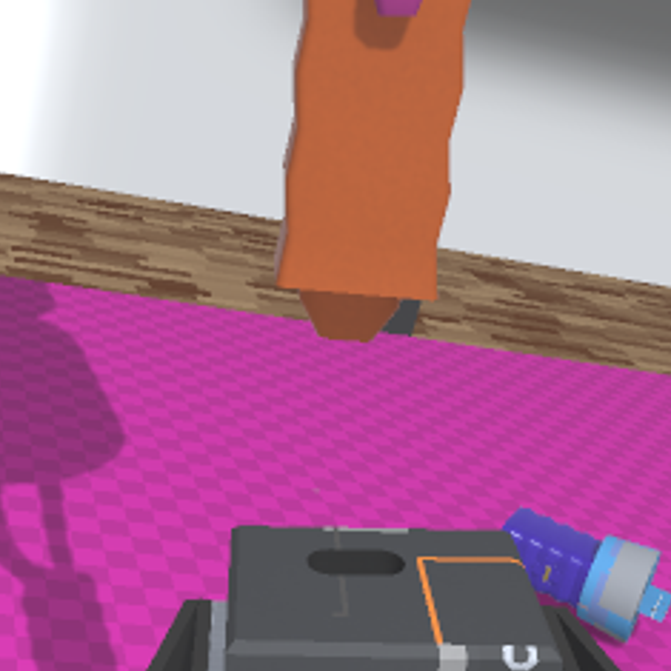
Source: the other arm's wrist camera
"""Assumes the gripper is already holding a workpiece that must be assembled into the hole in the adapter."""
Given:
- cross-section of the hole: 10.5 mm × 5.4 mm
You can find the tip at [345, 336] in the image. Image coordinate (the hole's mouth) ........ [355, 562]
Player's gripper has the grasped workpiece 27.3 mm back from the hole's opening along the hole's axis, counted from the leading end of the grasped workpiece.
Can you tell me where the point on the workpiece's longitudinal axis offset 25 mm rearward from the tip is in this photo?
[373, 76]
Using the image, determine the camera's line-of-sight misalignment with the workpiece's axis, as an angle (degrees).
75 degrees
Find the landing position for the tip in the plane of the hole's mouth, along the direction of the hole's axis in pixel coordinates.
[336, 587]
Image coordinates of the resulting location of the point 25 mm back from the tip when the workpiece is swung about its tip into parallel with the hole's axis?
[353, 77]
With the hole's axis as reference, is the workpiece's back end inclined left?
no
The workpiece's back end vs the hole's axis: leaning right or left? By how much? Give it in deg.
right, 4 degrees
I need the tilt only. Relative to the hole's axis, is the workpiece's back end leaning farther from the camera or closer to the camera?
farther
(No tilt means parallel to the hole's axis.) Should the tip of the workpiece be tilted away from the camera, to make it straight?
Yes
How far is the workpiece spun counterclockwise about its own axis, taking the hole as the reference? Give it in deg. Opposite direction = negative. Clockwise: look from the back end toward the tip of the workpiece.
0
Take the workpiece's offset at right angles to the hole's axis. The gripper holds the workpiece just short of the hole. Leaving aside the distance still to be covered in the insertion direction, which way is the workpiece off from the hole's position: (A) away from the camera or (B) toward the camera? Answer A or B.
B
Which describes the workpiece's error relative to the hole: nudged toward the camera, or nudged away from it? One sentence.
It's nudged toward the camera.
